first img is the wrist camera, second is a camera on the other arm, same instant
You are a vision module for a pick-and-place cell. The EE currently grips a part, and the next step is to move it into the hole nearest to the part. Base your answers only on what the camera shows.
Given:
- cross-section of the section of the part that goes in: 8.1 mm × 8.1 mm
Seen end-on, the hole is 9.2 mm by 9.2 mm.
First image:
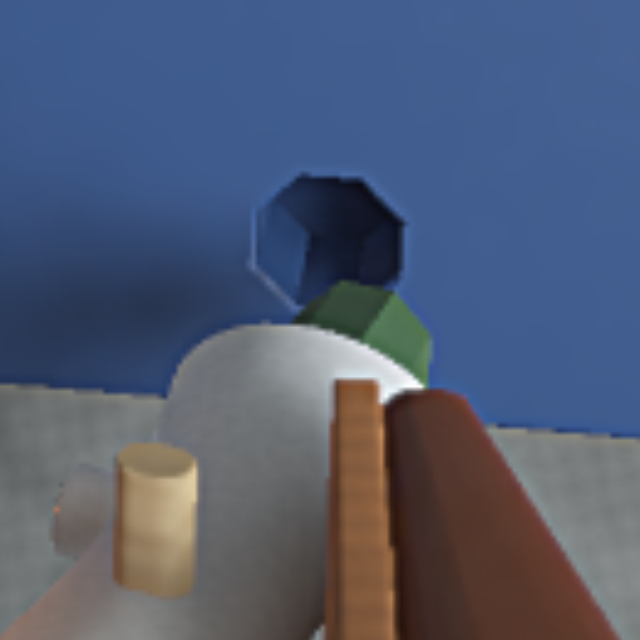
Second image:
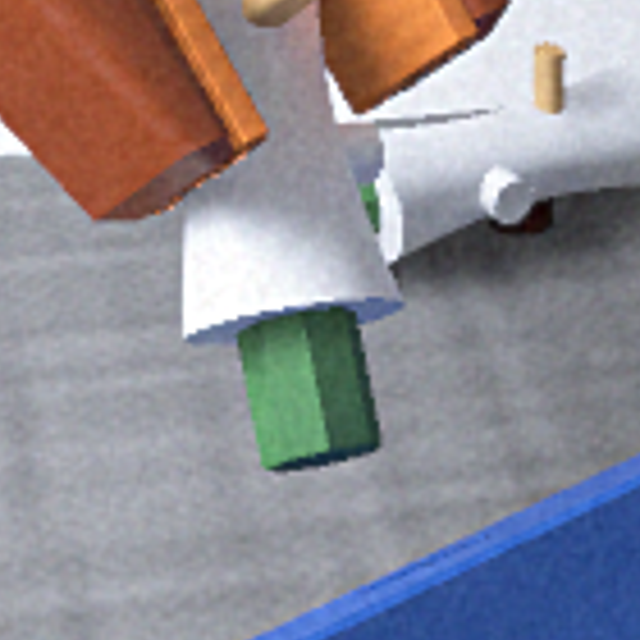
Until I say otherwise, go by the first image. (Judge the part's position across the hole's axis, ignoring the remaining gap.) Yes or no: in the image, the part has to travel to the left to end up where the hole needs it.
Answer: Yes
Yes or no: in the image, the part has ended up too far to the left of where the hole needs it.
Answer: No
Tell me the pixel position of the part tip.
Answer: (366, 344)
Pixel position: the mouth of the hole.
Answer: (326, 245)
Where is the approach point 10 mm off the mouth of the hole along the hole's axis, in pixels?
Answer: (311, 323)
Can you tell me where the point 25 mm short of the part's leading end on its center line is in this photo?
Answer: (209, 577)
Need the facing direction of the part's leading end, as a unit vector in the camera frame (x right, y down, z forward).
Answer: [0.34, -0.25, 0.91]
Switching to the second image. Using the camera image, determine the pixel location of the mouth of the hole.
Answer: (423, 564)
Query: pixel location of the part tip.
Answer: (323, 459)
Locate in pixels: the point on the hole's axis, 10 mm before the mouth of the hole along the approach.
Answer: (367, 436)
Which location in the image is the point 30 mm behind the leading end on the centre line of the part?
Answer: (244, 59)
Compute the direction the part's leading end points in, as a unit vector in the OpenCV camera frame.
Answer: [0.21, 0.96, -0.18]
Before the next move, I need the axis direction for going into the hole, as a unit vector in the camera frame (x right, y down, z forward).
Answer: [0.41, 0.91, -0.04]
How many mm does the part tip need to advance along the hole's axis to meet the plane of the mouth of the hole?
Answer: 9.7 mm
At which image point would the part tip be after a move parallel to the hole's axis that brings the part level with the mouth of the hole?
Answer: (378, 584)
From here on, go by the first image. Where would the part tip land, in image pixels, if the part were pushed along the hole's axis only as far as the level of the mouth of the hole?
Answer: (377, 266)
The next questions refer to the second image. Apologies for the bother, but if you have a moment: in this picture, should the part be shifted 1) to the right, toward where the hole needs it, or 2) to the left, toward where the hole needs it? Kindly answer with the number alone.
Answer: 1
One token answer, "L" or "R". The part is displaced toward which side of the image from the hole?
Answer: L
